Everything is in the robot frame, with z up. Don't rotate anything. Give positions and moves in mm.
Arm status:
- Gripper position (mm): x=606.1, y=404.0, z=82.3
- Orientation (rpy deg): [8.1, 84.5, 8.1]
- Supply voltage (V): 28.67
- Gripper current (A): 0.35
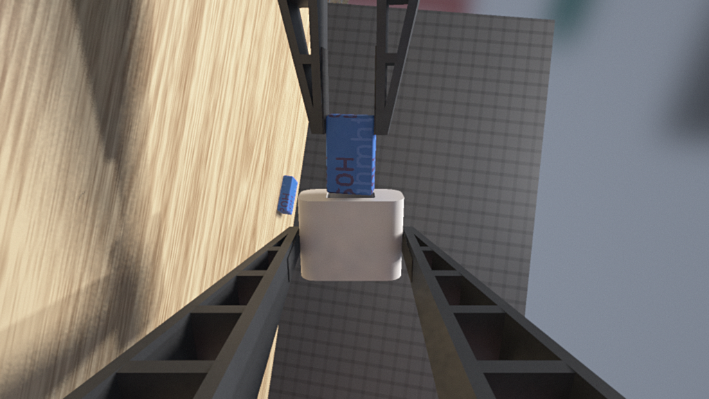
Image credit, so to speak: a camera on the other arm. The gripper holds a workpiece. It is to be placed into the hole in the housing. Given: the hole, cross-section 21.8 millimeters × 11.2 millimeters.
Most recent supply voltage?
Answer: 28.67 V
